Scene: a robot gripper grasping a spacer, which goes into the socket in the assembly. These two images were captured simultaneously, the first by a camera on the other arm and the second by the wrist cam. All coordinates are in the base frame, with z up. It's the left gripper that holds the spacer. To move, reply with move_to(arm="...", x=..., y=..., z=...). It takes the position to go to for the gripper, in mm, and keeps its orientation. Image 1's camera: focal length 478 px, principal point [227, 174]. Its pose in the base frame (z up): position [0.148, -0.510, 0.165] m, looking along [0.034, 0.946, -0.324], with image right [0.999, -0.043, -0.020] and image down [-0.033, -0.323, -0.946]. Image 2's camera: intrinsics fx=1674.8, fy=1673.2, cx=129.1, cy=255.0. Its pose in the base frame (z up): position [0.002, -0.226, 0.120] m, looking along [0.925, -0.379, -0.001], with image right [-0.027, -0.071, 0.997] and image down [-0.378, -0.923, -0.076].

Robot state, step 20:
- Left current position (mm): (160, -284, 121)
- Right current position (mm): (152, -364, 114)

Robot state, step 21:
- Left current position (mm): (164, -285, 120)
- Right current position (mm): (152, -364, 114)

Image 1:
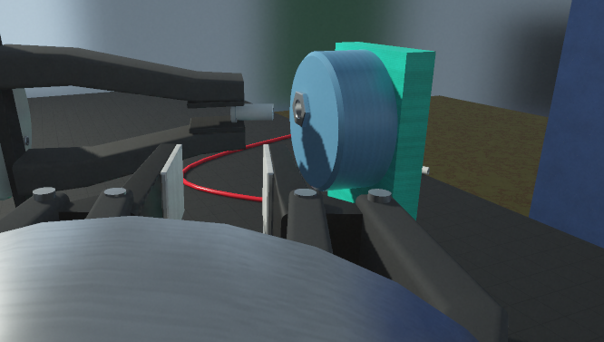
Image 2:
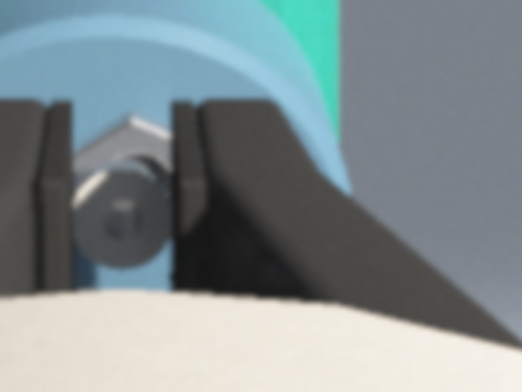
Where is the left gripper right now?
(164, -285, 120)
